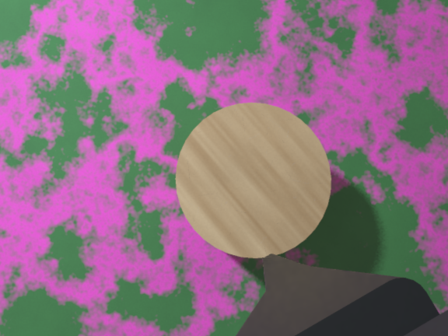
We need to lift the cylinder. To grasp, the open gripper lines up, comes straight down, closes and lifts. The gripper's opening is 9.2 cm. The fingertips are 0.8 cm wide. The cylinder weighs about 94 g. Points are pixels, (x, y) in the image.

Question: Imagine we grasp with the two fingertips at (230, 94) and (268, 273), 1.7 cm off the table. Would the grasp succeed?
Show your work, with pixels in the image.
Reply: Way in: clear.
The fingers overlap it by 2.8 cm from their tips.
Width at the pads: 6.6 cm
Once gripped, the pads press on it head-on.
Weight: about 94 g
Center of mass: (244, 181), 0.4 cm horizontally from the middle of where it's gripped
The pads can hold that.
Answer: Yes.
